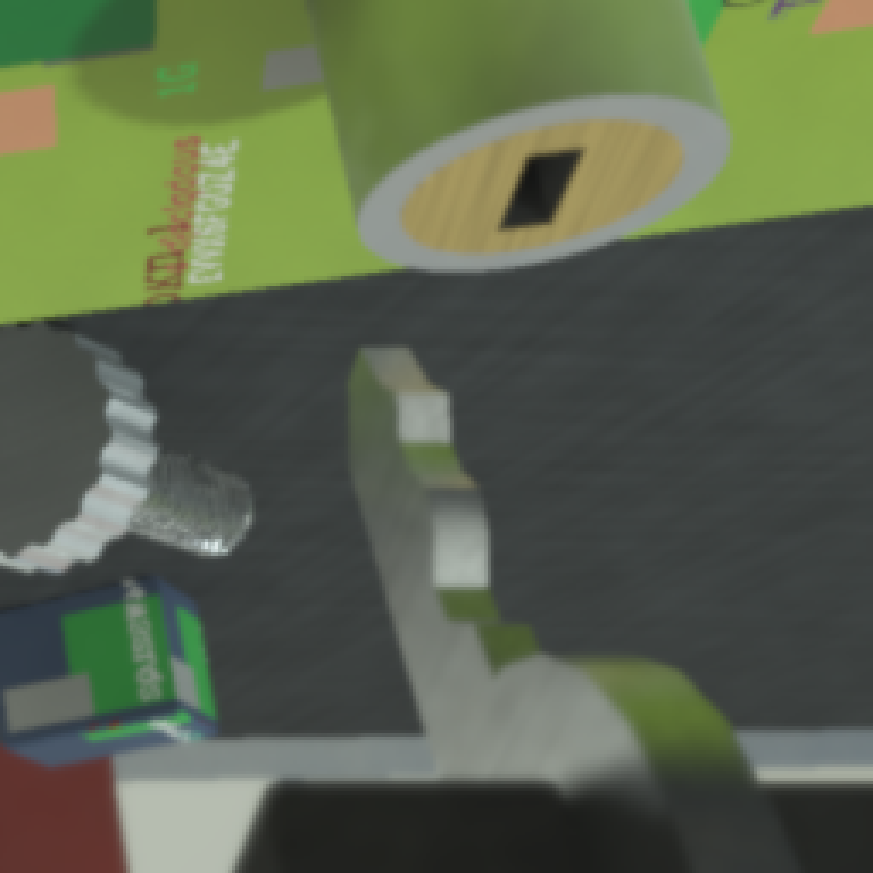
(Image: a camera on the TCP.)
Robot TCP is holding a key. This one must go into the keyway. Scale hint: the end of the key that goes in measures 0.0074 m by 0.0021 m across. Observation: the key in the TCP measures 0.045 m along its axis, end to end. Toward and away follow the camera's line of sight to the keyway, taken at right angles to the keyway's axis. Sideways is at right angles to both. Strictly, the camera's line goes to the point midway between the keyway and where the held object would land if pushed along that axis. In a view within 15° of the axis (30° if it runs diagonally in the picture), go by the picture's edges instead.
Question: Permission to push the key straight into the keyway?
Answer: Not yet. Tilt the key's tail end 4.4 degrees left and 19.2 degrees away from the camera, pivoting on its tip. Twist it 11.2 degrees counterclockwise, as seen from its tail end. Shift the key 8.8 mm right and 9.8 mm away from the camera. Then guide it straight in.
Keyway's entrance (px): [539, 190]
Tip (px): [378, 364]
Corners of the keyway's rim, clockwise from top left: [526, 154], [586, 146], [551, 223], [496, 231]
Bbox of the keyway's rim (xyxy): [496, 146, 586, 231]
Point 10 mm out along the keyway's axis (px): [590, 373]
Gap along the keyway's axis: 11.1 mm
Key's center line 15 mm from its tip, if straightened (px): [452, 691]
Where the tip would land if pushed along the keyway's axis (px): [328, 150]
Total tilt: 19.6 degrees
